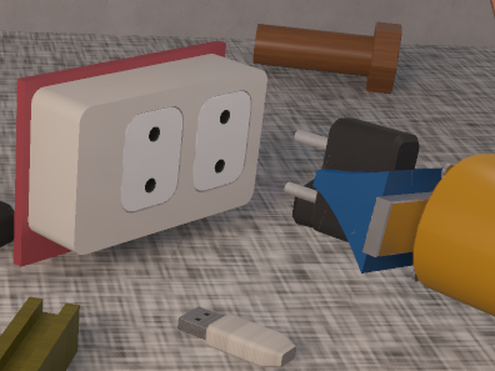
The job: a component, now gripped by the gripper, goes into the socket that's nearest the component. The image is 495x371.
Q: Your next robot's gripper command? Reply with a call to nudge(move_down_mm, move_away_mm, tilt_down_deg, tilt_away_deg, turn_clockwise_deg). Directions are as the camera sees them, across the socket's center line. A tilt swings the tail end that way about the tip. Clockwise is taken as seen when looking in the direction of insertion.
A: nudge(2.5, -5.1, 3, 2, -9)

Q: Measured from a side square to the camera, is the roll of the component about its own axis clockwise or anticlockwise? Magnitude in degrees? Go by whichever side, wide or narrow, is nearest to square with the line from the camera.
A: Anticlockwise, 12.1°

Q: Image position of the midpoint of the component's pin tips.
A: (292, 161)

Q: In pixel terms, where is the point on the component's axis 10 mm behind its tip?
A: (313, 168)

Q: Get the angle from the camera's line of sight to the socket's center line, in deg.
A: 51.3°

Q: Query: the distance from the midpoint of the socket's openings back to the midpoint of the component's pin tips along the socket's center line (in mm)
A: 29.5 mm

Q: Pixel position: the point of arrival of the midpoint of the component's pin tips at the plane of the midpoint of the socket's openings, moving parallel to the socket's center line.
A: (232, 138)

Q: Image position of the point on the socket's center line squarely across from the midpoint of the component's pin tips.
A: (282, 165)

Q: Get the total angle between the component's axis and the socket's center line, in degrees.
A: 3.4°
